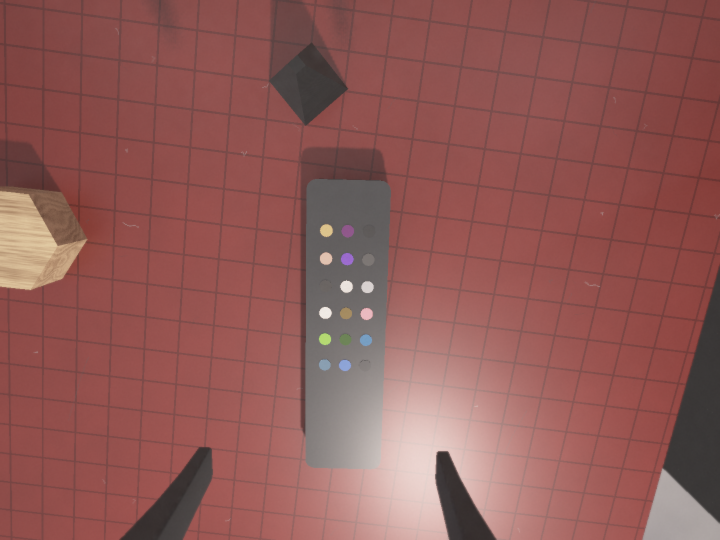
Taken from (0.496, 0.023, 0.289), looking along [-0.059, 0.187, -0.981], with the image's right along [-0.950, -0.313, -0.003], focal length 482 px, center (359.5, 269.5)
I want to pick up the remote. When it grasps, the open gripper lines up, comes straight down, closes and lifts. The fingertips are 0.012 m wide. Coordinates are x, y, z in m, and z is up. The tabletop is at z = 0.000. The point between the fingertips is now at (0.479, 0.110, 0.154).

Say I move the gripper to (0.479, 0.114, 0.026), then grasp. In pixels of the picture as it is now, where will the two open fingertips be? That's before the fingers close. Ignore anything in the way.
(278, 336) and (399, 338)

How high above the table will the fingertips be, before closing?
0.026 m

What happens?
The fingers miss it, and close on air.

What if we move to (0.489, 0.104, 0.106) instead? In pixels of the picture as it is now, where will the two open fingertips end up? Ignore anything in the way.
(229, 371) and (400, 374)

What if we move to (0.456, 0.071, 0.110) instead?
(330, 325) and (508, 328)

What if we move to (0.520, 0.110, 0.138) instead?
(108, 398) and (313, 402)

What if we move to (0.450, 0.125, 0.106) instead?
(306, 444) and (472, 447)

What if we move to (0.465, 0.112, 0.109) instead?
(279, 411) and (450, 414)

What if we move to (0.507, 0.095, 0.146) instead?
(148, 381) and (366, 385)

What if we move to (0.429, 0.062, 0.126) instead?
(409, 338) and (604, 341)
